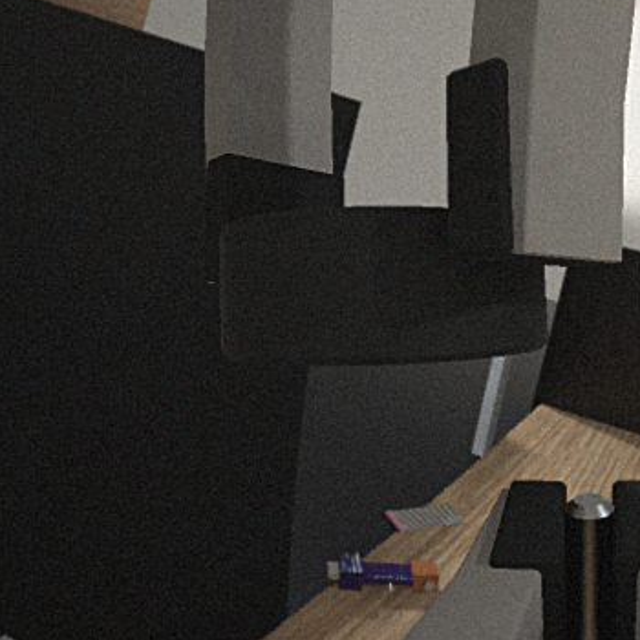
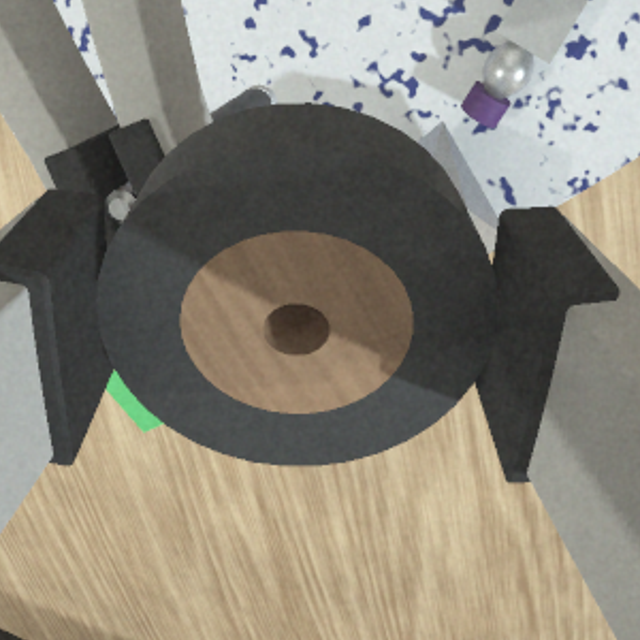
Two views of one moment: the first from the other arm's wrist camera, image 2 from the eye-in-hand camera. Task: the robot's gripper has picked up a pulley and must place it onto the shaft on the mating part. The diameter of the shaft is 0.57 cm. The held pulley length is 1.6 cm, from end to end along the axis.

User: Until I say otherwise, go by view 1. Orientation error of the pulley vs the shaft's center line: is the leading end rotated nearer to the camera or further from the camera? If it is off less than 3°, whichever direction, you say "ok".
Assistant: nearer
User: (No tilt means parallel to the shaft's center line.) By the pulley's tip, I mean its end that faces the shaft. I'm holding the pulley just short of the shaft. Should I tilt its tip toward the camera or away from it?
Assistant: Away from the camera.
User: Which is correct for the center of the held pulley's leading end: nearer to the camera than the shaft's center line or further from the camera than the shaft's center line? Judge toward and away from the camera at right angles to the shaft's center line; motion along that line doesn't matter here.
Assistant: further
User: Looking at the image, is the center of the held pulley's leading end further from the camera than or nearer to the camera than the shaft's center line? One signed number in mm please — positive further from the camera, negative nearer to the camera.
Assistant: 17.8
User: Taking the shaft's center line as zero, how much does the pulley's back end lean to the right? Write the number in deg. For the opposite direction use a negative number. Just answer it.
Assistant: -1
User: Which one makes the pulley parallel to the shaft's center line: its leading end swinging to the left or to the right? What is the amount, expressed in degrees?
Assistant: left, 1°
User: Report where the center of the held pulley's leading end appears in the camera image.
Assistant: [385, 352]
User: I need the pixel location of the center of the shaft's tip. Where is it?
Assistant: [589, 499]
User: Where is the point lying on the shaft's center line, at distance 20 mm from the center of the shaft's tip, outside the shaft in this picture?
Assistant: [588, 333]
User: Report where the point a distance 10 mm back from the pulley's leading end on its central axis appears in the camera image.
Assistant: [382, 278]
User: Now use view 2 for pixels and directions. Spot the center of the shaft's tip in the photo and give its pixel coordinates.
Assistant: [119, 209]
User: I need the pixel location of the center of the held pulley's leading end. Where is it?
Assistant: [299, 261]
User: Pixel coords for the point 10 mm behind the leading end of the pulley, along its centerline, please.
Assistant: [297, 301]
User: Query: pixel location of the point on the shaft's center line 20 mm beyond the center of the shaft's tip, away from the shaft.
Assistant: [63, 250]
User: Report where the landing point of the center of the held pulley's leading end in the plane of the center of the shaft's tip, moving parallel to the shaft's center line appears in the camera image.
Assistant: [312, 227]
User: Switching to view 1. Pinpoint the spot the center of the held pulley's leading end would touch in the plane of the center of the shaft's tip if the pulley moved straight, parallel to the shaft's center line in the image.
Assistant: [393, 449]
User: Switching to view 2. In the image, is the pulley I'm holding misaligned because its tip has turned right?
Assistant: No
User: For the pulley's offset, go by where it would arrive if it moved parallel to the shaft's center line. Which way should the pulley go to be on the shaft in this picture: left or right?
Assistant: left
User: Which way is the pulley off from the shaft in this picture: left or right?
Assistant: right
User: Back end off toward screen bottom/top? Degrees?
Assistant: Toward screen bottom, 8°
